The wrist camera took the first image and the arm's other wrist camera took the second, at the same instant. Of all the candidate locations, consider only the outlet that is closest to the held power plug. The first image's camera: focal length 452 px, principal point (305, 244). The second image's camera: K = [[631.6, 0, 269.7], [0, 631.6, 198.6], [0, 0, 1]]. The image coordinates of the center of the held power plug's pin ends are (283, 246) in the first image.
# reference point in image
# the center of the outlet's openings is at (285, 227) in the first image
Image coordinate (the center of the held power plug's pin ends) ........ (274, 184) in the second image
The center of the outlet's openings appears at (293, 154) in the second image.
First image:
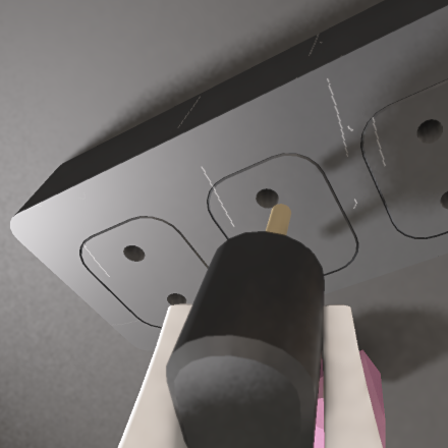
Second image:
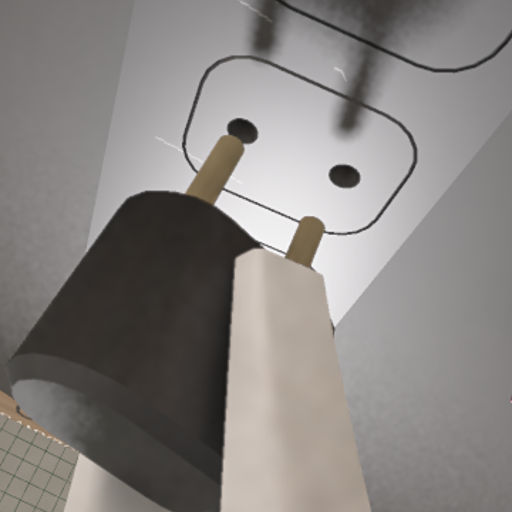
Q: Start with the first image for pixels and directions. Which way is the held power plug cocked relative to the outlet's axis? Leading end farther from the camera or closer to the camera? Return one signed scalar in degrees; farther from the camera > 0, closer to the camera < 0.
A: 2
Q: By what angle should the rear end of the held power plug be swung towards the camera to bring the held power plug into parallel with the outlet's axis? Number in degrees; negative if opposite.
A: -2
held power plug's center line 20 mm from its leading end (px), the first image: (269, 305)
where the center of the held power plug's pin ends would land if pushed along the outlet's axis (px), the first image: (284, 223)
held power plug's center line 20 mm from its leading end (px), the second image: (226, 280)
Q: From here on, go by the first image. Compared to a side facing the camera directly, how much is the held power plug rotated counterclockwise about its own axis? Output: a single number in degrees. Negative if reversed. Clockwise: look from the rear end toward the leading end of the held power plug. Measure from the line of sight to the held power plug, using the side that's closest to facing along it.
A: 12
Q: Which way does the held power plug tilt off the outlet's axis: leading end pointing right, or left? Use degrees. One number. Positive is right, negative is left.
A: 5
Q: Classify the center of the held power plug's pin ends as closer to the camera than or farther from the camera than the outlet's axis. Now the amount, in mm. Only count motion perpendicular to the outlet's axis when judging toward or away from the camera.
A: 1.4 mm closer
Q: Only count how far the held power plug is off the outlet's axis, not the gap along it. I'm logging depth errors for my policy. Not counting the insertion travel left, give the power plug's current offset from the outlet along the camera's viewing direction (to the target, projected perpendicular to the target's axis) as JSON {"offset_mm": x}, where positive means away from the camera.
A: {"offset_mm": -1.4}
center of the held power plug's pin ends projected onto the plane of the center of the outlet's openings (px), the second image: (287, 149)
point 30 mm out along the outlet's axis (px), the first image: (279, 317)
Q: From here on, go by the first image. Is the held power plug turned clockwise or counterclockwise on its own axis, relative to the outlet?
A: clockwise
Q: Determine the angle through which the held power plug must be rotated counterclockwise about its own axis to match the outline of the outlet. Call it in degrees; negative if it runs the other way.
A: 25
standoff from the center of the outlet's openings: 9.3 mm
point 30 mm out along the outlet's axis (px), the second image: (245, 290)
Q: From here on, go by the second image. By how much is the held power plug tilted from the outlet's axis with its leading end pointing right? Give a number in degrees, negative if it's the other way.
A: 5
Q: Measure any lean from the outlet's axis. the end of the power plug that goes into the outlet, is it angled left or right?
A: right
